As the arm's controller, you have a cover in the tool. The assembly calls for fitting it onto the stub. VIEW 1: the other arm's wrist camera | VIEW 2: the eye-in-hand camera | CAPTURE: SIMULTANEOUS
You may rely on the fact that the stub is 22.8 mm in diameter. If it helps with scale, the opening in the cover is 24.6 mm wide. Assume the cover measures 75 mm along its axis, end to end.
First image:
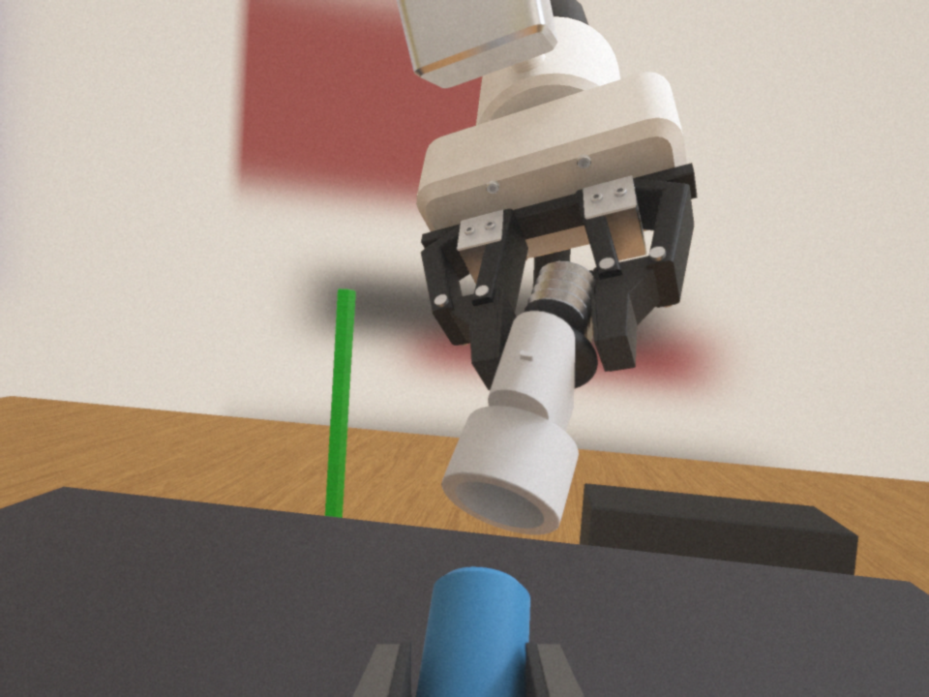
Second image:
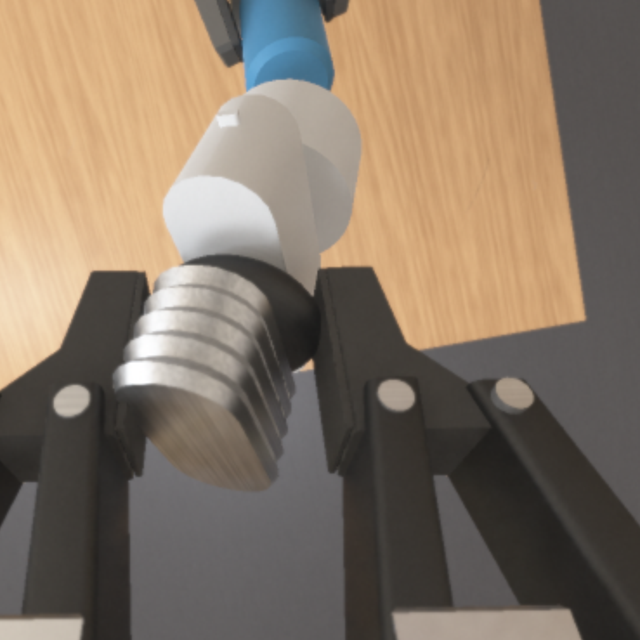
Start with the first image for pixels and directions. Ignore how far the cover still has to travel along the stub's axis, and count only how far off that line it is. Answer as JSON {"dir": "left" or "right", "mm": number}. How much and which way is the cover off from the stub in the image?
{"dir": "right", "mm": 2.3}

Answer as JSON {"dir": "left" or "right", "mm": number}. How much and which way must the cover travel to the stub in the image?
{"dir": "left", "mm": 2.3}

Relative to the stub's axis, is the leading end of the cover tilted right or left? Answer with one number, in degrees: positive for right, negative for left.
-13

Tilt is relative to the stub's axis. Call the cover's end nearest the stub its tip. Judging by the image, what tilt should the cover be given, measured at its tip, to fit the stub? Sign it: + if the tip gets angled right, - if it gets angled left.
13°

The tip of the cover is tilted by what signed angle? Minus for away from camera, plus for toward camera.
-11°

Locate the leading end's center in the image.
(498, 505)

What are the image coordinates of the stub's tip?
(482, 586)

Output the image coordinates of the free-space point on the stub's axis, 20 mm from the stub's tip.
(489, 513)

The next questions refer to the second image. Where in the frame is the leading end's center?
(290, 148)

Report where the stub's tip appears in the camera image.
(290, 86)

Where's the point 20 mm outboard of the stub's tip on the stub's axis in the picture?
(299, 140)

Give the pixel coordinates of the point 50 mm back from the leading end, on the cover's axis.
(240, 315)

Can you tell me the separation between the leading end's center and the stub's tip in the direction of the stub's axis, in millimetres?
22.2 mm

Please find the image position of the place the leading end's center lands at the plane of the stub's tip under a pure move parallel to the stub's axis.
(281, 88)

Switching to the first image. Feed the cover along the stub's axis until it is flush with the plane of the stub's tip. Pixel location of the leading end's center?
(491, 587)

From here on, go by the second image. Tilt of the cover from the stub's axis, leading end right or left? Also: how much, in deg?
right, 15 deg
